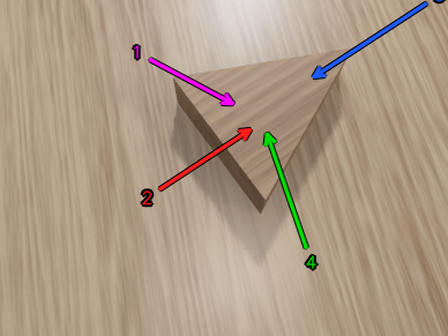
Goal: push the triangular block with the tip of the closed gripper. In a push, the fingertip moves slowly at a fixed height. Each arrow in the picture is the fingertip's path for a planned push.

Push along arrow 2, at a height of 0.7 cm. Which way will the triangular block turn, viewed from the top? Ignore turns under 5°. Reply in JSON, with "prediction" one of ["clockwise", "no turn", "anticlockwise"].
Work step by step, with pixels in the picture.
The push goes from (160, 188) to (249, 129).
In the picture, it goes mostly right.
The center of mass is at (262, 116). Projected to the push's height, it's at (261, 121).
The push's line passes through the center of mass.
Pushing right, through the center of mass, slides it with almost no turn.
Answer: {"prediction": "no turn"}
